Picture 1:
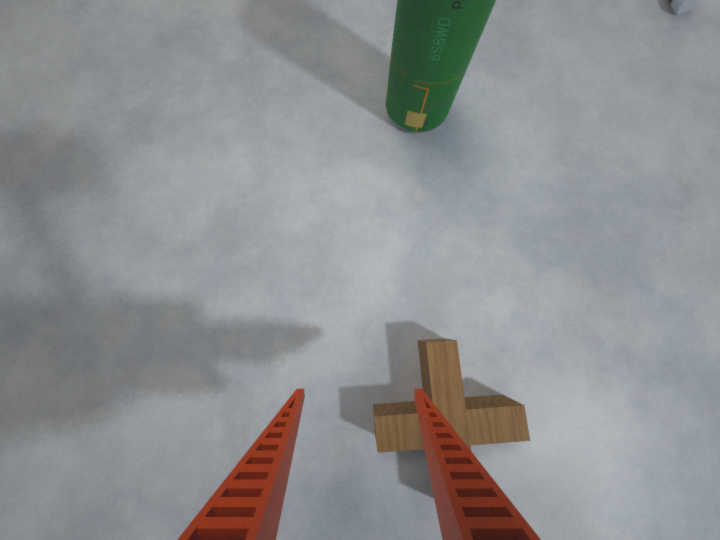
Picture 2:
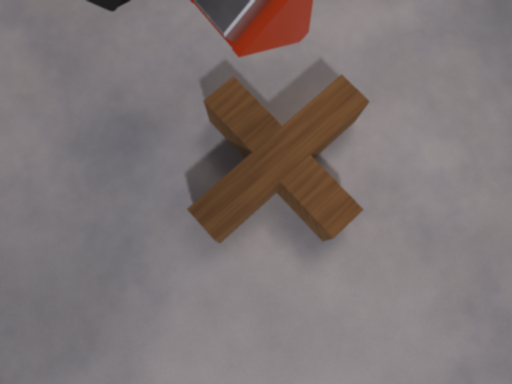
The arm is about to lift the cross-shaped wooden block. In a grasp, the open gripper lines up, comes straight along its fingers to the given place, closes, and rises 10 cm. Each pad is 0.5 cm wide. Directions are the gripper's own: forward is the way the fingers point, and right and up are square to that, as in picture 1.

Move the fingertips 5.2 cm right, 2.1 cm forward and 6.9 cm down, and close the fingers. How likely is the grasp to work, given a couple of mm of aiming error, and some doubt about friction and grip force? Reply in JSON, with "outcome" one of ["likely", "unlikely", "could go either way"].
{"outcome": "likely"}

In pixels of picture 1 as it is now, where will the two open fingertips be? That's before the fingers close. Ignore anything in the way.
(399, 454) and (482, 454)

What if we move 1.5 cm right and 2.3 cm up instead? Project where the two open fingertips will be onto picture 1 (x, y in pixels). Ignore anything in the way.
(334, 352) and (450, 352)

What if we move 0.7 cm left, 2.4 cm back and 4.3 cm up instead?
(262, 345) and (413, 345)

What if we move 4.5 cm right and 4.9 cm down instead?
(394, 464) and (492, 464)

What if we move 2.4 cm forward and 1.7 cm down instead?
(314, 384) and (404, 384)

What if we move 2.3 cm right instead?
(351, 392) and (461, 392)

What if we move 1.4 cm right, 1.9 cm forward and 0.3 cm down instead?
(336, 370) and (432, 370)

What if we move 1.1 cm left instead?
(281, 392) and (390, 392)
